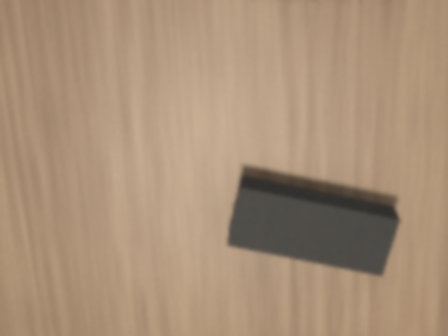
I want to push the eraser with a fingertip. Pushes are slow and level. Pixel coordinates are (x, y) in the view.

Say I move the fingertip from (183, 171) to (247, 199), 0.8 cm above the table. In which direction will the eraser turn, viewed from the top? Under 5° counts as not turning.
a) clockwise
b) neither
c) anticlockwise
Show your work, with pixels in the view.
In the view, it goes mostly right.
The center of mass is at (311, 225).
The push's line passes through the center of mass.
Pushing right, through the center of mass, slides it with almost no turn.
Answer: b
